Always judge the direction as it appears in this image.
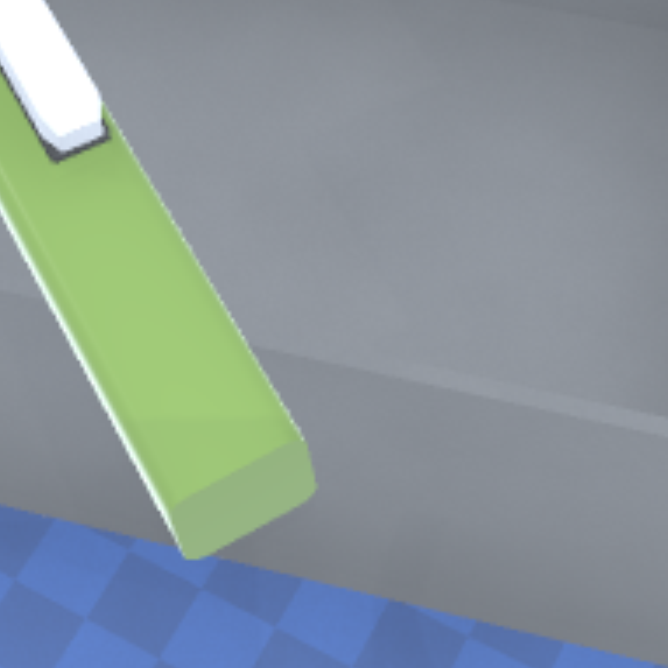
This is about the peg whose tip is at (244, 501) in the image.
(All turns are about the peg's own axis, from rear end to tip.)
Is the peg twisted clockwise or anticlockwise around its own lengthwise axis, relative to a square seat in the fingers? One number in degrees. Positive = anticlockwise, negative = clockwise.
7
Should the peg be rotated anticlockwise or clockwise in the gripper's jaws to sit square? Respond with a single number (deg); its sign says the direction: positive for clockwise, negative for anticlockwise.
7
